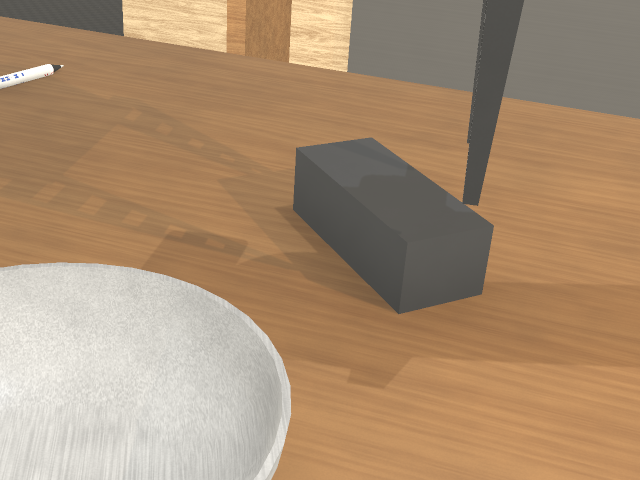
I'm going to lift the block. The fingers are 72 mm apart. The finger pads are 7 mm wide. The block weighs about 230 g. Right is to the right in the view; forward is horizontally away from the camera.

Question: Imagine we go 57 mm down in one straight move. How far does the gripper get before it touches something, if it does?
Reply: All the way
